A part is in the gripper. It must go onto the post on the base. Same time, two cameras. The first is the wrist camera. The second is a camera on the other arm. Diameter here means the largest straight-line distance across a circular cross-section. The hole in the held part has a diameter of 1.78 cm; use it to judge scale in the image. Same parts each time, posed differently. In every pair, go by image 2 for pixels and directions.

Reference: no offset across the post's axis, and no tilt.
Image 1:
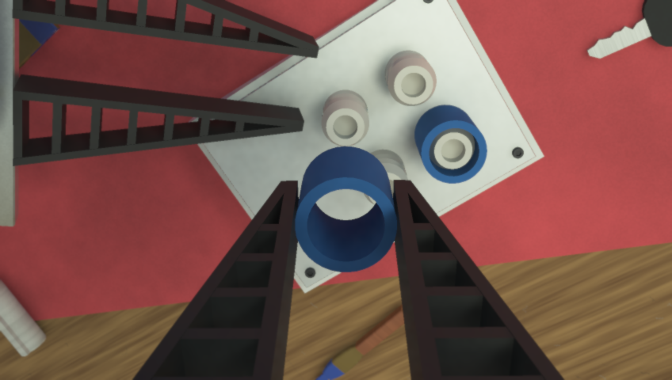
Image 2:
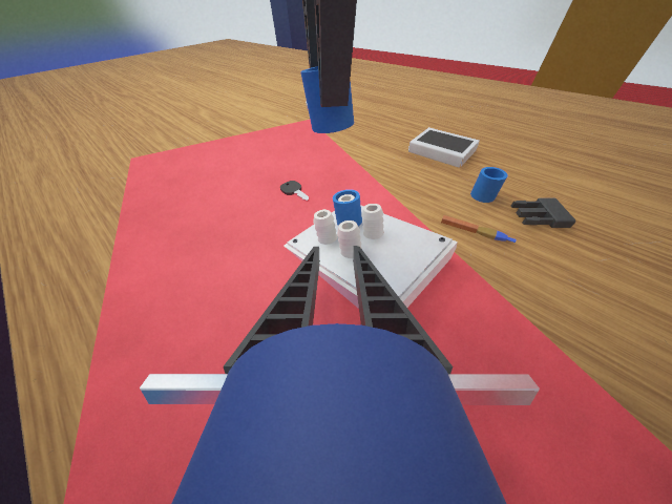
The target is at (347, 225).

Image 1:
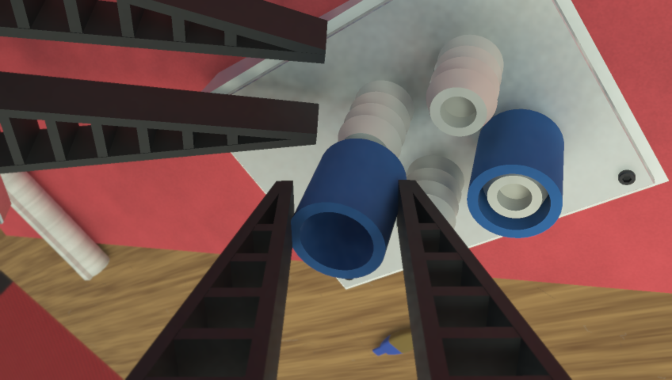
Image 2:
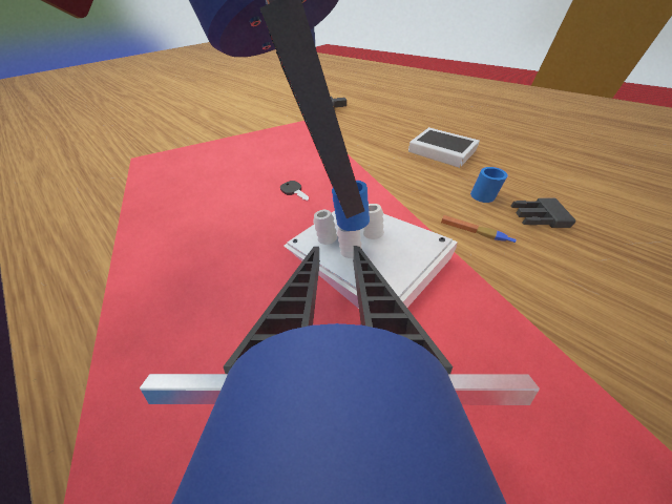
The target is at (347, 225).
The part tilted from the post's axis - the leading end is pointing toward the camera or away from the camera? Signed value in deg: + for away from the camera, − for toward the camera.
0
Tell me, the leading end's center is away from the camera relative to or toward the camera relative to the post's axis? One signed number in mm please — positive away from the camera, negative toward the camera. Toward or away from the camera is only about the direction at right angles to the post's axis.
0.8
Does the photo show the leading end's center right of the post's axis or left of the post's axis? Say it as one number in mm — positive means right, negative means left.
4.6
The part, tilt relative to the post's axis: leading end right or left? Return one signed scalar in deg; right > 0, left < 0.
0
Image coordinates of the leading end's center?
(353, 221)

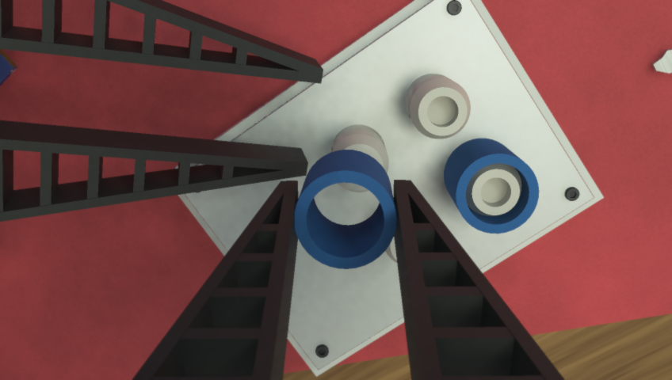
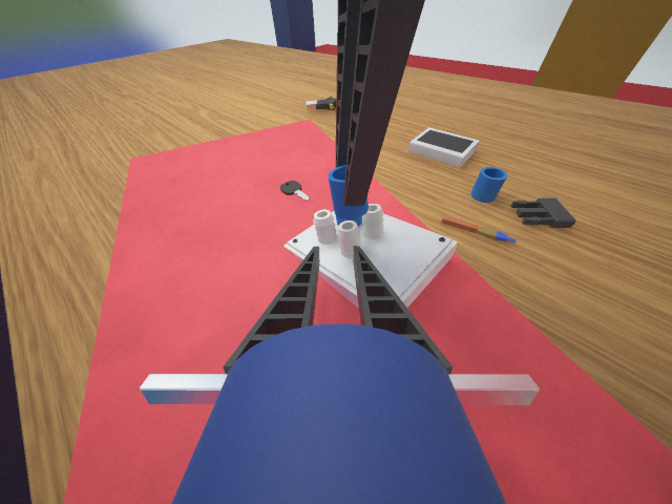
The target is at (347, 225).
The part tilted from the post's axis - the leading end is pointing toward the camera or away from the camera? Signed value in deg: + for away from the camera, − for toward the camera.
1
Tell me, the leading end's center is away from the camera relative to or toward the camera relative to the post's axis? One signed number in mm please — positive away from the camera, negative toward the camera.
-2.9
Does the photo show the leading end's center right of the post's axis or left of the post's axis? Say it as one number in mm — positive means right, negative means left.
4.1
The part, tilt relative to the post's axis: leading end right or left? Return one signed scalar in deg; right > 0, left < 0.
0
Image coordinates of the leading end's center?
(351, 209)

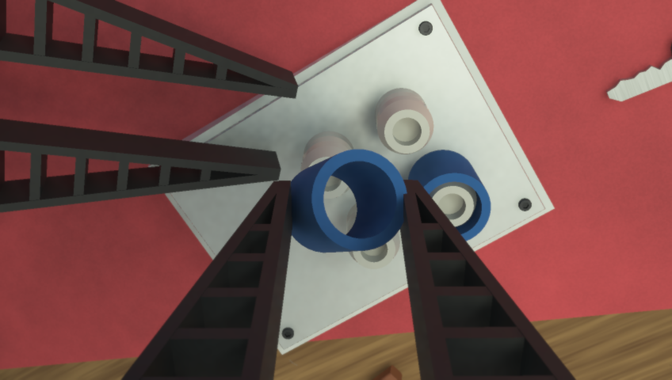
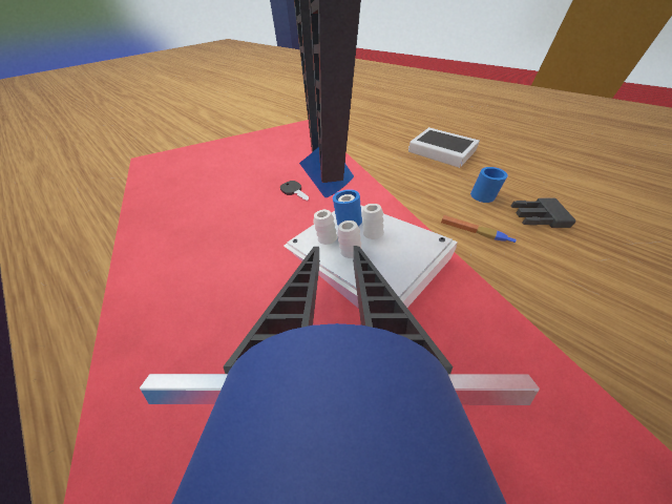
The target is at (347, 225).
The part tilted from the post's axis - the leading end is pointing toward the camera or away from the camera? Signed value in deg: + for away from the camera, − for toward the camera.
-17
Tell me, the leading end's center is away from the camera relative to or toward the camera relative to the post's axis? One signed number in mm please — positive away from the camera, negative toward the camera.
-0.2
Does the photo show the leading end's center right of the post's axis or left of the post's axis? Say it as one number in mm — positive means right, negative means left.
-1.8
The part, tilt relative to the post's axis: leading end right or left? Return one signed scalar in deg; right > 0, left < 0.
27
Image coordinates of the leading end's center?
(339, 187)

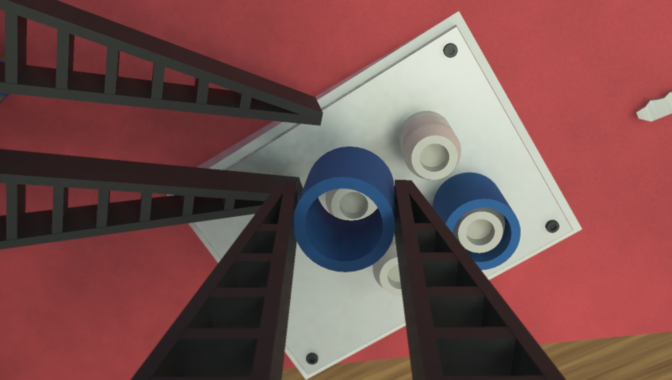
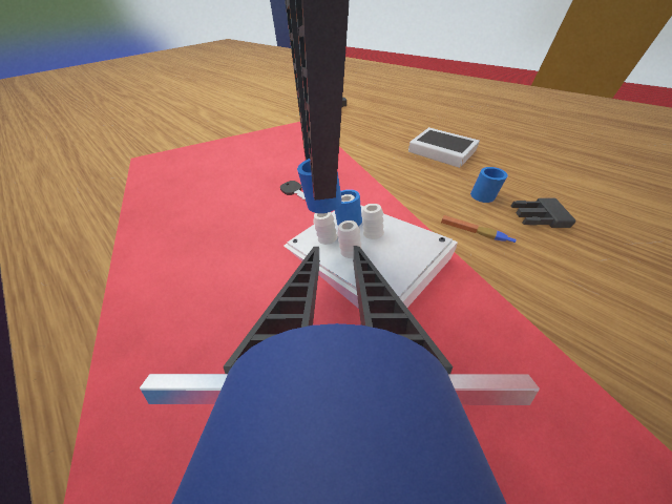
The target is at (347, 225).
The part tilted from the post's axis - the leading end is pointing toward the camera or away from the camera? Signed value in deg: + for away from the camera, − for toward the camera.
4
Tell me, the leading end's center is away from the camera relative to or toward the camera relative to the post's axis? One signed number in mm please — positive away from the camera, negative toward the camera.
-2.9
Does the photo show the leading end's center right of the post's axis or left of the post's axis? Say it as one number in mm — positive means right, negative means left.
-13.0
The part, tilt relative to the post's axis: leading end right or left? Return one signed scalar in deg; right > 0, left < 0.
0
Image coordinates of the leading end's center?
(324, 203)
